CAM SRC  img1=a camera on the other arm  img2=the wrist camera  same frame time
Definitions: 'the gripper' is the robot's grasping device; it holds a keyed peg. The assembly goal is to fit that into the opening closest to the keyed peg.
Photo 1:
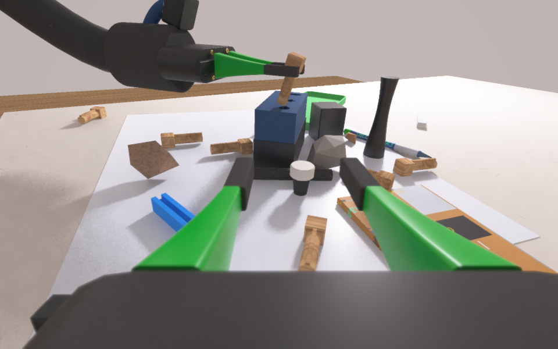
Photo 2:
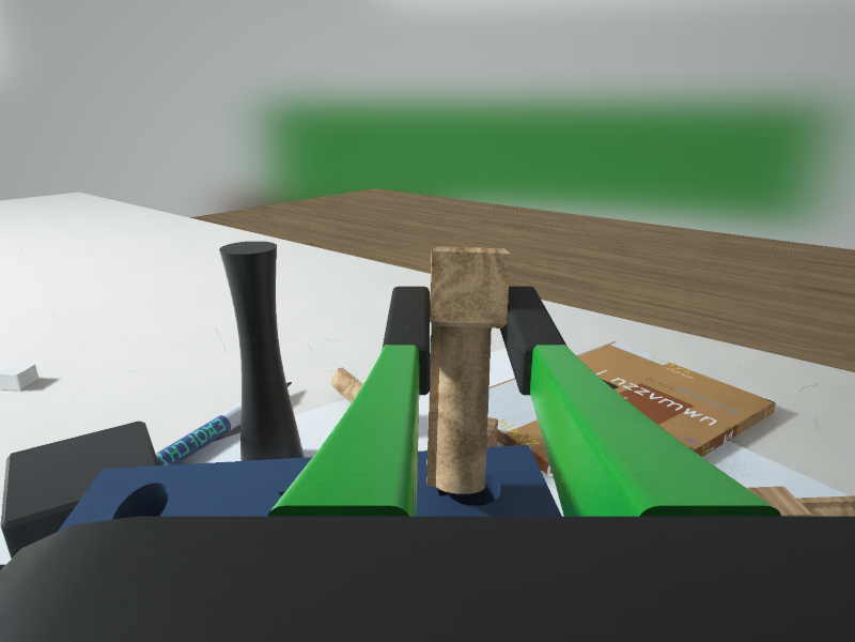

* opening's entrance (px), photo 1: (284, 107)
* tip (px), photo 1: (281, 103)
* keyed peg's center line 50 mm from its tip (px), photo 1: (297, 56)
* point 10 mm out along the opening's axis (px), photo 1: (284, 98)
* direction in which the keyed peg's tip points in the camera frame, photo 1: [-0.30, 0.79, 0.54]
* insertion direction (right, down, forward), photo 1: [-0.05, 0.89, 0.46]
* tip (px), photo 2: (459, 484)
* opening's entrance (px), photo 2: (473, 487)
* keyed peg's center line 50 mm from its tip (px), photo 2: (467, 255)
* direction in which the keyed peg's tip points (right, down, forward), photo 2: [-0.03, 1.00, 0.08]
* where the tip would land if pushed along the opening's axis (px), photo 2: (459, 498)
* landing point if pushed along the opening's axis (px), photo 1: (281, 106)
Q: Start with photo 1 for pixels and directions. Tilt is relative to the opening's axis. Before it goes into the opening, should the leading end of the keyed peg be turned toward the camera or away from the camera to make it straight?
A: toward
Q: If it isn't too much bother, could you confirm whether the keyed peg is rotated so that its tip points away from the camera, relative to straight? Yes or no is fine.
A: Yes
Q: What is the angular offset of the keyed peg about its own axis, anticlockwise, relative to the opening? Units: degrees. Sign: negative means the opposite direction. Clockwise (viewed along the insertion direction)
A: -6
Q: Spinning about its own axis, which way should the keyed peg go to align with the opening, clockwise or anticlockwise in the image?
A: It should go anticlockwise.
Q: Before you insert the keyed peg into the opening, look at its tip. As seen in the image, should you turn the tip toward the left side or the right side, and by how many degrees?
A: The right side, 15 degrees
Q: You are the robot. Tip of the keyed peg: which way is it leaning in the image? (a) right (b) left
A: b
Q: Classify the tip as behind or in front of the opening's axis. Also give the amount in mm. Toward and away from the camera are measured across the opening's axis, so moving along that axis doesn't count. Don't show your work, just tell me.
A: behind, 4.3 mm
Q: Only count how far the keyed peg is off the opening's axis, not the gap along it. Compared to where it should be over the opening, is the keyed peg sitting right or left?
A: left
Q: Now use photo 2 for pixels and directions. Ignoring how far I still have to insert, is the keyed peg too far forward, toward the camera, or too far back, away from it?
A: It's too far forward.
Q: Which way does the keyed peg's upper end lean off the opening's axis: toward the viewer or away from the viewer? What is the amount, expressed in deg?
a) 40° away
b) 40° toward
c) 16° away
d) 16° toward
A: c
